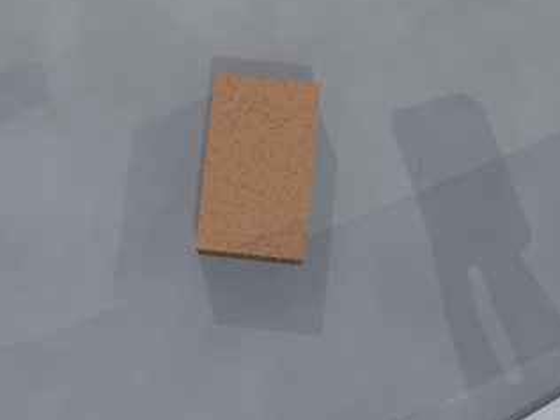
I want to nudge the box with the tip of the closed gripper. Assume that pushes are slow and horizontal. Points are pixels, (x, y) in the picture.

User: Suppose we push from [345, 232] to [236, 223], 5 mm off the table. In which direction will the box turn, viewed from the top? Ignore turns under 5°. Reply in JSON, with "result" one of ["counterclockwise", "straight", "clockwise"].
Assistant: {"result": "clockwise"}
